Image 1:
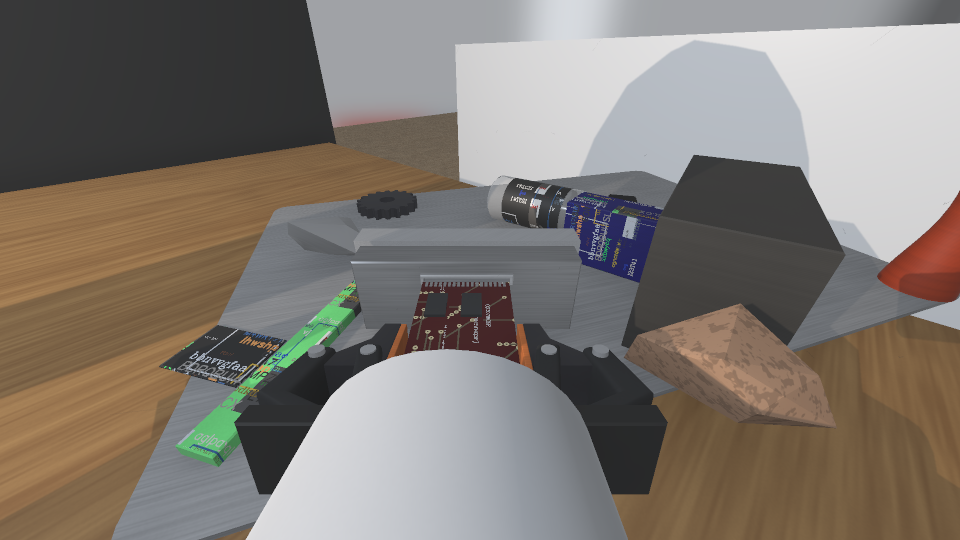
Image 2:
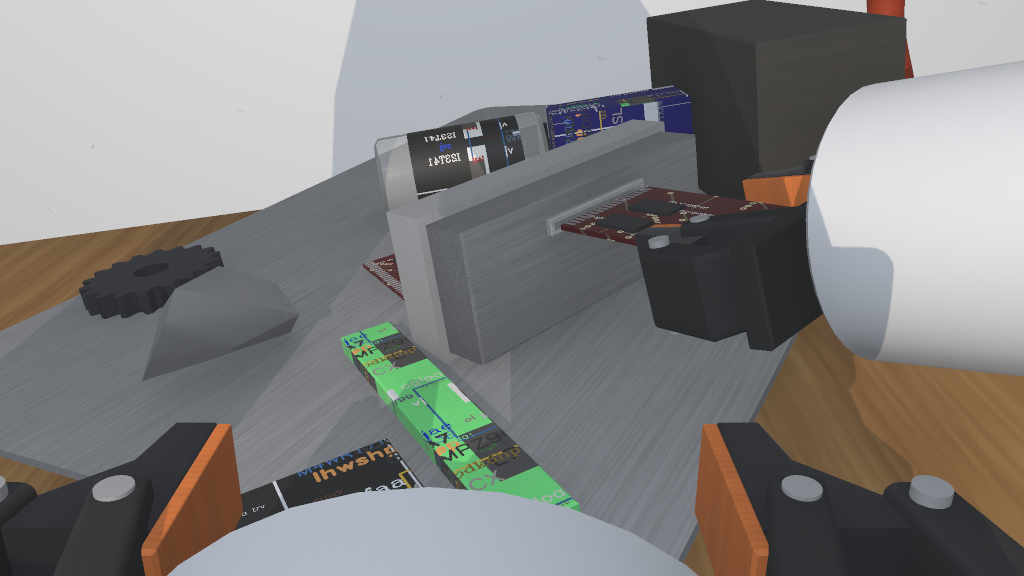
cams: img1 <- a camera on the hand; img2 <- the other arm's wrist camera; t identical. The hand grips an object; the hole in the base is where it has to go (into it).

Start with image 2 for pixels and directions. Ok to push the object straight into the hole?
Yes. It's lined up and straight, so push it straight in.
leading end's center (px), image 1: (466, 283)
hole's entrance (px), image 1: (466, 280)
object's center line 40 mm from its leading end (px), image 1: (461, 347)
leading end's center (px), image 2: (605, 206)
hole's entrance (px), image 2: (600, 206)
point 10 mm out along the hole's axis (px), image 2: (625, 210)
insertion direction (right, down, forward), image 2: [-0.67, -0.20, 0.72]
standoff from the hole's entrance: 2.2 mm
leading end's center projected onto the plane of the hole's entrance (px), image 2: (599, 206)
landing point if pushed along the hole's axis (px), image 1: (466, 280)
